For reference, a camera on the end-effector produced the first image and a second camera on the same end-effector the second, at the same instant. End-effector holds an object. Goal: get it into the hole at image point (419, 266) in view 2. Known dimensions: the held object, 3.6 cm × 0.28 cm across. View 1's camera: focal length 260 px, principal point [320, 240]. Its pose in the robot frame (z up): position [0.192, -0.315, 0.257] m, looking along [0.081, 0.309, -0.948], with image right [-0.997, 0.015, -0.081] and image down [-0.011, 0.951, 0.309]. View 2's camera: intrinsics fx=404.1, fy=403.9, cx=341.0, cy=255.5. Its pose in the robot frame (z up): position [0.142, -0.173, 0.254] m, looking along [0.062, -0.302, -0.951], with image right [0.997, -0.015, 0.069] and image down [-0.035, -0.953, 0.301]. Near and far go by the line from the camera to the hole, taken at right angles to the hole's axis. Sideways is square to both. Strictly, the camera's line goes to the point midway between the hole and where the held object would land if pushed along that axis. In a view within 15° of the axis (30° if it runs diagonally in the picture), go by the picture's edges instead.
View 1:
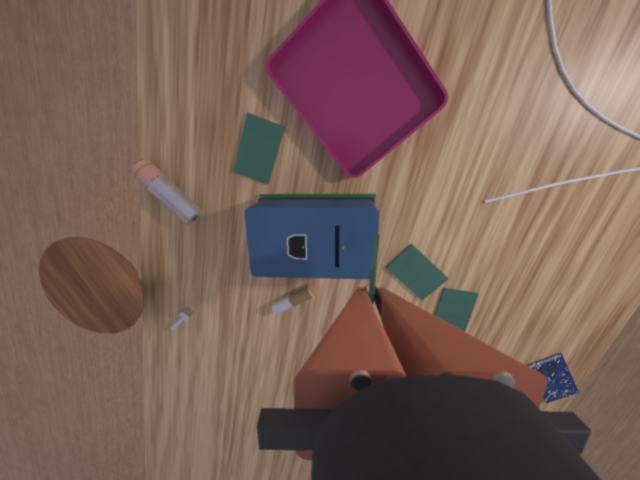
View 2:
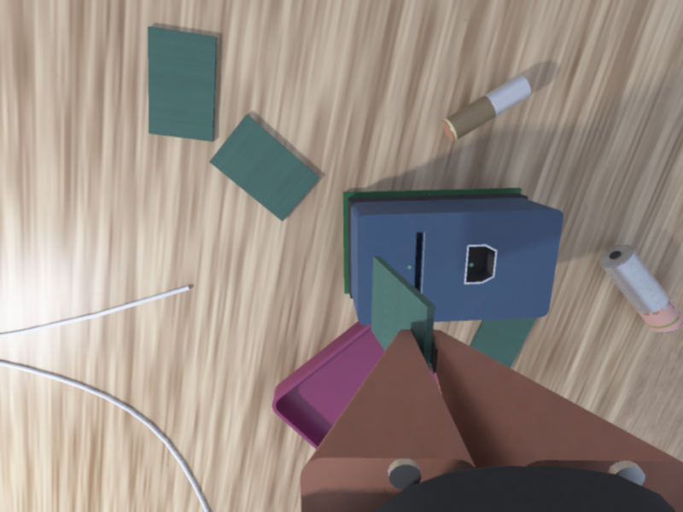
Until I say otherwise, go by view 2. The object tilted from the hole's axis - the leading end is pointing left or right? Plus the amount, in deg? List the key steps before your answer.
Leading end at [375, 293]
50 mm back along its center line: [420, 347]
If it were straight, that would be at [396, 351]
The difference has a component of 21.3 px right
At about 2.93 px/mm, that's 21.3 / 2.93 = 7.3 mm
Its back end leans asin(7.3 / 50) = 8° that way, so its leading end points left
So: 8° left
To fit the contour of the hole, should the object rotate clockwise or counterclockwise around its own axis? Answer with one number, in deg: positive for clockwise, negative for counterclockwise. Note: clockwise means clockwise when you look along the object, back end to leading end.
-1
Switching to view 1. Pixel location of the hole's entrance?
[337, 247]
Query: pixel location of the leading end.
[375, 258]
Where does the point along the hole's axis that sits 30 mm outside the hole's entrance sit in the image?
[336, 261]
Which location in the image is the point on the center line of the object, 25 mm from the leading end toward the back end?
[373, 273]
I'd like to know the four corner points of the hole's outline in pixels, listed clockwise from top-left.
[335, 225], [339, 225], [339, 268], [334, 267]
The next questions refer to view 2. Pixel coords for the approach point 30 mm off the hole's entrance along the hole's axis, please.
[435, 288]
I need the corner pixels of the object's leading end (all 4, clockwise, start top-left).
[373, 256], [379, 255], [376, 329], [370, 329]
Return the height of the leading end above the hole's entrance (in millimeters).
28.4
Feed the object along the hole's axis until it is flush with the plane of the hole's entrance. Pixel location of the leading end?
[367, 272]
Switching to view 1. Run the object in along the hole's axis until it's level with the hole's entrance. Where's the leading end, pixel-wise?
[371, 245]
